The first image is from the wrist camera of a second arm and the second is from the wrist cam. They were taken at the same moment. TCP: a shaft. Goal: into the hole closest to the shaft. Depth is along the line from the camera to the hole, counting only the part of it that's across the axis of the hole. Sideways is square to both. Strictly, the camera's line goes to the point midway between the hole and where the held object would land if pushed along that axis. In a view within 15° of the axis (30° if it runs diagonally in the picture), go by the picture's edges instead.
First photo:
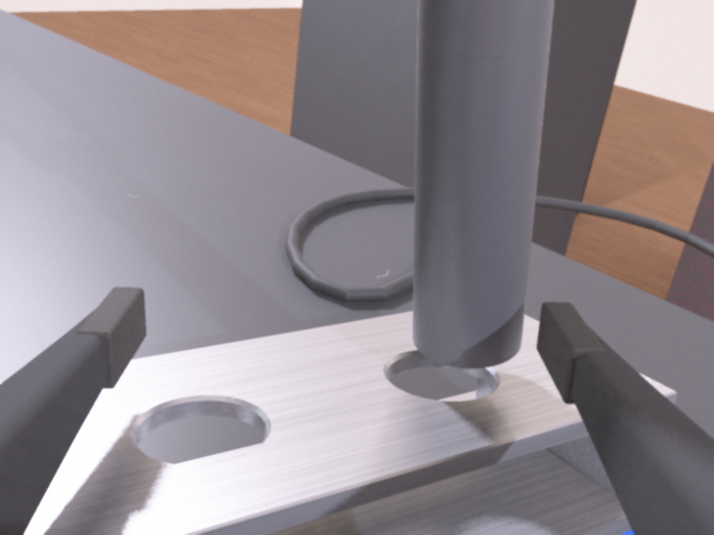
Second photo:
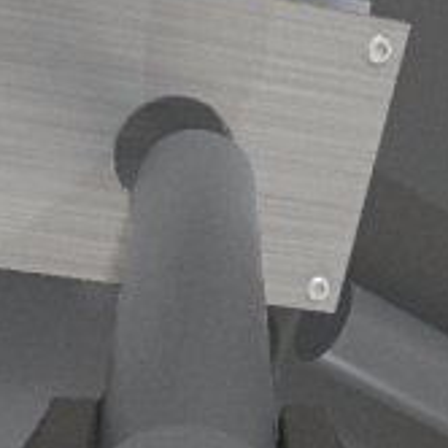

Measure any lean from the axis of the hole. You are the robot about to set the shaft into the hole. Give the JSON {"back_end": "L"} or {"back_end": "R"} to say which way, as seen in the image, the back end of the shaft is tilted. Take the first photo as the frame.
{"back_end": "L"}
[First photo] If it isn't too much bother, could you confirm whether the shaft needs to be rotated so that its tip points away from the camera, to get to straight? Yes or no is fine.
No
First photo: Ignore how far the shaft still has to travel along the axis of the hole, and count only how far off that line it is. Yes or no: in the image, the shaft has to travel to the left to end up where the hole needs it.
Yes
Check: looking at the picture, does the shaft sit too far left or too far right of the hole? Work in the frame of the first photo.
Too far right
